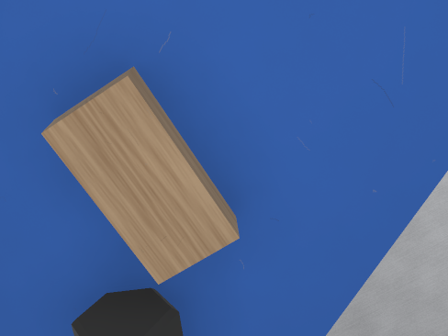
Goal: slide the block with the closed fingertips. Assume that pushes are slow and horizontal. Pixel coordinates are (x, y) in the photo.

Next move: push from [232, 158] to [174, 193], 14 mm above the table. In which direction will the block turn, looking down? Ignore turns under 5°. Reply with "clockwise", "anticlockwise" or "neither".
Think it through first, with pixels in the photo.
In the photo, it goes mostly left.
The center of mass is at [146, 178].
The push's line passes below the center of mass.
Pushing left, below the center of mass, turns it clockwise.
Answer: clockwise
